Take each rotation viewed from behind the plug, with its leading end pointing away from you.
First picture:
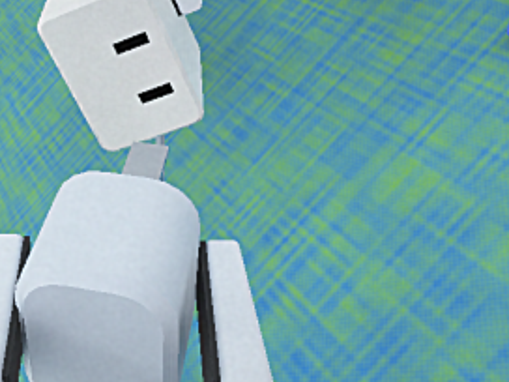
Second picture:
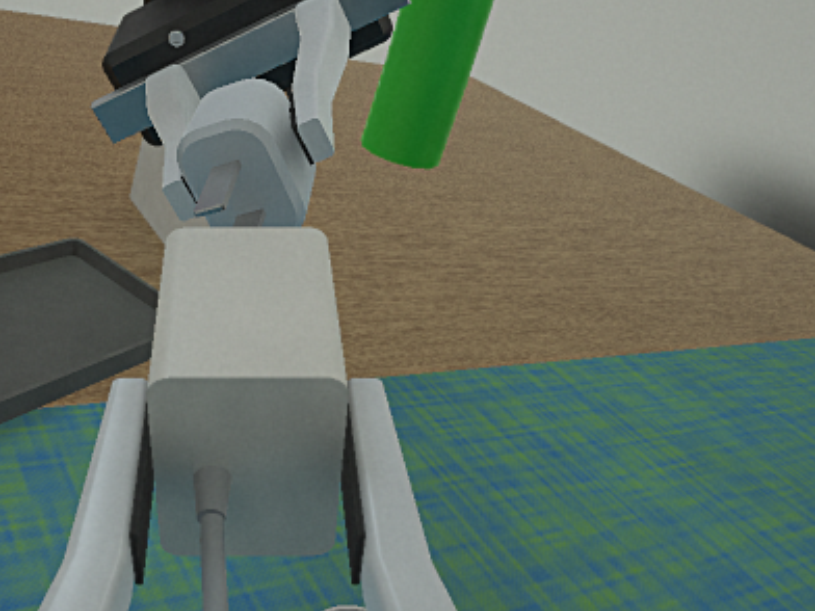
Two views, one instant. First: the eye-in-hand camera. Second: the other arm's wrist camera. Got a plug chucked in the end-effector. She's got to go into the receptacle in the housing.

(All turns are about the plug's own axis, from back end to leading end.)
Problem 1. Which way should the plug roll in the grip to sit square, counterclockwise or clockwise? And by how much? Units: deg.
3 degrees clockwise
